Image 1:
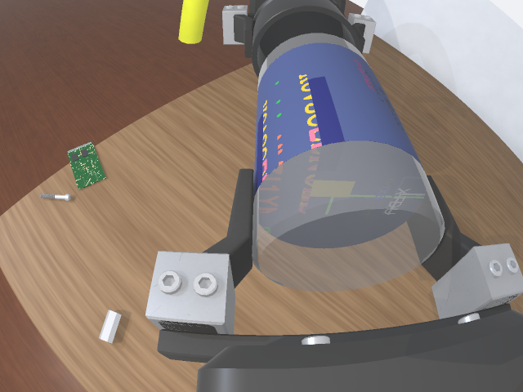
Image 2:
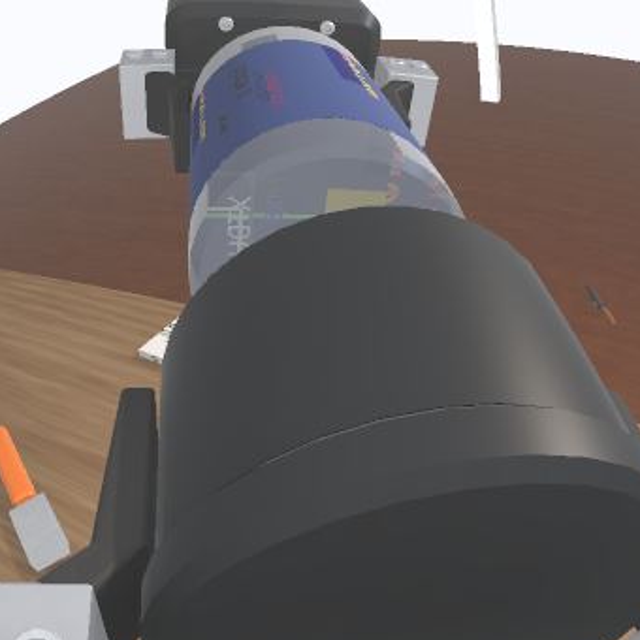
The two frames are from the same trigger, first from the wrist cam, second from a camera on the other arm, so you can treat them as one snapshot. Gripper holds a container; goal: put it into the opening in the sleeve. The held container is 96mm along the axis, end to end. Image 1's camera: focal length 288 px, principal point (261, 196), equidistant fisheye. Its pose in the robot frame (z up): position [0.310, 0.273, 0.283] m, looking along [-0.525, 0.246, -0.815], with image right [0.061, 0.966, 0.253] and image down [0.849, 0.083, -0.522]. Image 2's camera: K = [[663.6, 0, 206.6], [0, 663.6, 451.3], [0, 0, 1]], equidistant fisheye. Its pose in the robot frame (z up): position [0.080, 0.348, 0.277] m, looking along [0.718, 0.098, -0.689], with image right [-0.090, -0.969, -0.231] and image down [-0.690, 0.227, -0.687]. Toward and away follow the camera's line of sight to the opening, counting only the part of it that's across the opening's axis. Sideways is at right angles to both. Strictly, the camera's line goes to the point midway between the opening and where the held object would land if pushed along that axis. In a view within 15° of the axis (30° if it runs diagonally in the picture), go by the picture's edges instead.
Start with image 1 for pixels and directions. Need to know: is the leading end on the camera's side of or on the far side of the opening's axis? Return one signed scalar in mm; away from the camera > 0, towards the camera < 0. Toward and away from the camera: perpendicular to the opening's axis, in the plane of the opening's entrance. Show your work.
Image 1: leading end at (314, 83), opening at (307, 57)
Image 2: leading end at (335, 281), opening at (365, 384)
Let g be the gap along the axis, d the offset away from image 1's camera, and s the offset to the right in image 1
s ≈ -0.2 mm
In image 1 it looks 13.7 mm out along the axis: 0.44 g + 0.9 d = 13.7
In image 2 it looks 21.2 mm out along the axis: 0.71 g - 0.52 d + 0.46 s = 21.2
Solving: g = 30.3 mm, d = 0.4 mm
=> 0.4
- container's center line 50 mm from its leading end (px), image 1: (330, 149)
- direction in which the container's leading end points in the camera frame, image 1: [0.01, -0.79, 0.61]
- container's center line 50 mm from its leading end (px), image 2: (302, 171)
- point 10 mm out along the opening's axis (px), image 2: (354, 345)
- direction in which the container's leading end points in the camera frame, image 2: [0.01, 0.76, -0.65]
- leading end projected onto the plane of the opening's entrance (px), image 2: (364, 386)
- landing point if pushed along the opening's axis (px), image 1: (307, 58)
